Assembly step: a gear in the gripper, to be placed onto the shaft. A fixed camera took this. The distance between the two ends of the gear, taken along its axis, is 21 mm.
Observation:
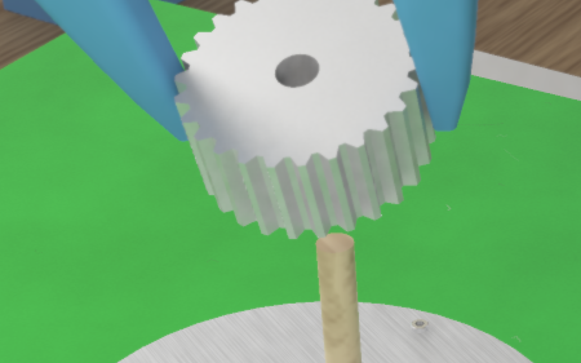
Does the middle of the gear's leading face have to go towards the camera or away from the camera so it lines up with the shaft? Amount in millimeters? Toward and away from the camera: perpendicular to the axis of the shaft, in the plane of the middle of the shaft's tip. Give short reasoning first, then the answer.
Leading end at (317, 144), shaft at (335, 242)
Gap along the axis ≈ 24.5 mm
Pushed straight on, it lands at (325, 248)
Its miss has a component of 5.4 px towards the camera
Scale that way ≈ 2.49 px/mm
Offset = 5.4 / 2.49 = 2.2 mm
So: 2.2 mm away
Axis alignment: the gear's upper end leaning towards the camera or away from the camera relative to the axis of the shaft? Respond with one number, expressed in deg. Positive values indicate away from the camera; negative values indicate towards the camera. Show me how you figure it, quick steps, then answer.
If it were straight, the gear would be seen about 62° from end-on
It's seen about 43° from end-on
Its upper end leans 62 - 43 = 19° towards the camera, so its leading end points away from the camera
So: -19
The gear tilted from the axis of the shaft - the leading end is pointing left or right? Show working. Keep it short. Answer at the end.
Leading end at (317, 144)
20 mm back along its center line: (298, 75)
If it were straight, that would be at (310, 52)
The difference has a component of 13.2 px left
At about 5.21 px/mm, that's 13.2 / 5.21 = 2.5 mm
Its upper end leans asin(2.5 / 20) = 7° that way, so its leading end points right
So: Right
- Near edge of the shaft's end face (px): (335, 252)
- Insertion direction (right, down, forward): [0.03, 0.82, 0.58]
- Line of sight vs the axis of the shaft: 59°
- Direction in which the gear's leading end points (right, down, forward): [0.13, 0.56, 0.82]
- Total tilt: 21°
